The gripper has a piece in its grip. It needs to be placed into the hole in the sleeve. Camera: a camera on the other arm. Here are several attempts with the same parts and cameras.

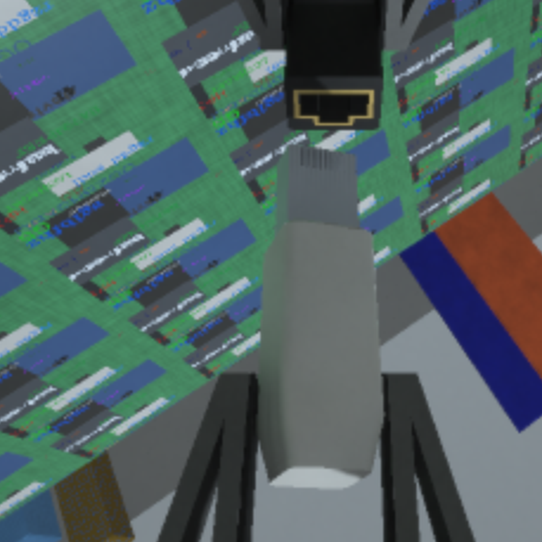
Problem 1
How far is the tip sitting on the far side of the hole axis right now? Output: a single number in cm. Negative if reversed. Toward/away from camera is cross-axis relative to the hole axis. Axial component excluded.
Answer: 0.4
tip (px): [316, 158]
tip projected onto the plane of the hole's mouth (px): [316, 118]
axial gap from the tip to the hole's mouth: 0.8 cm

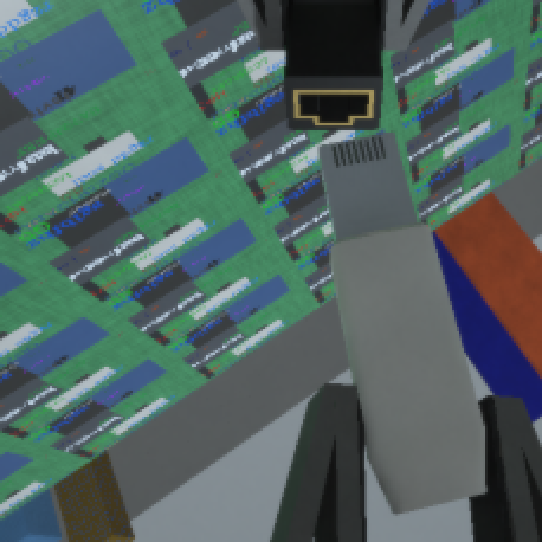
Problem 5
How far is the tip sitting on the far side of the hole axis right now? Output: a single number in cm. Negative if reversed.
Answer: -0.6
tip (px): [355, 146]
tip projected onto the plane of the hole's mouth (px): [354, 82]
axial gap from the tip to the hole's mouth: 1.2 cm
